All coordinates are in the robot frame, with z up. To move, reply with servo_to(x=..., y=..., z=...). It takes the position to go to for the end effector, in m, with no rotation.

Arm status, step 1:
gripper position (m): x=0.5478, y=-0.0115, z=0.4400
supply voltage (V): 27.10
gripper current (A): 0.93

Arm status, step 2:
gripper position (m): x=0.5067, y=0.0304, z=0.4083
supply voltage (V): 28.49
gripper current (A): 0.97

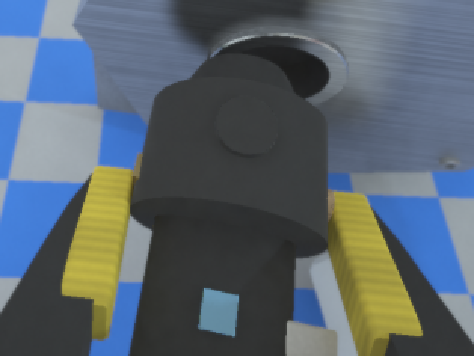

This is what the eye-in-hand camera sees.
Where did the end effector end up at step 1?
x=0.5478, y=-0.0115, z=0.4400
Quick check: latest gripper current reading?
0.97 A
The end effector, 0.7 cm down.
servo_to(x=0.5067, y=0.0304, z=0.4013)
